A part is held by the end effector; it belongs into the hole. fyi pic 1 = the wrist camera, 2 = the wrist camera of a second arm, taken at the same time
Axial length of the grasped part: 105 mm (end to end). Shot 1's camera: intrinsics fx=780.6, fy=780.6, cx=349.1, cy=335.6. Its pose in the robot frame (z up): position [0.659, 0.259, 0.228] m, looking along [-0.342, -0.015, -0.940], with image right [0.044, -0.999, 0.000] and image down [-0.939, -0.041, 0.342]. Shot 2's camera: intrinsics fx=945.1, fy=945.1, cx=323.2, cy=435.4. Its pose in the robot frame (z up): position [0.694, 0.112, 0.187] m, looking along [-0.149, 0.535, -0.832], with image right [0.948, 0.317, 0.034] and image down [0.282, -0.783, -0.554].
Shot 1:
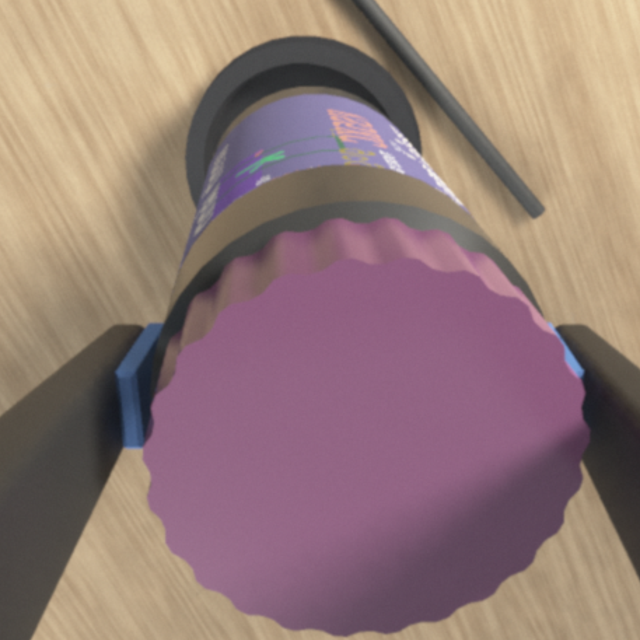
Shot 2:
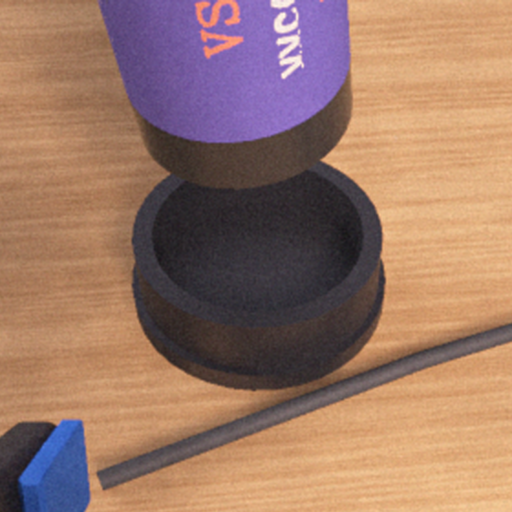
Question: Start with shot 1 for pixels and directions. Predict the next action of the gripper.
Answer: Tilt the part's back end 6° left and 5° toward the top of the picture, pivoting on its leading end. Shift the part 4 mm left. Then push it straight in.
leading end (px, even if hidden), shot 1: [312, 192]
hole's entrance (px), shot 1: [302, 167]
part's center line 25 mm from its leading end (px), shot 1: [319, 226]
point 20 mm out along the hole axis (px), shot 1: [297, 179]
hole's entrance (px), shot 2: [258, 231]
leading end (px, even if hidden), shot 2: [246, 116]
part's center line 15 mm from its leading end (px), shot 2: [235, 56]
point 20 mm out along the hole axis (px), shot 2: [256, 167]
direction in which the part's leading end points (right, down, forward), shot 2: [0.07, 0.49, 0.87]
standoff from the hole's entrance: 37 mm
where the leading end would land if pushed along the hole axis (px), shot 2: [251, 243]
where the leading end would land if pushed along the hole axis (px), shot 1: [318, 169]
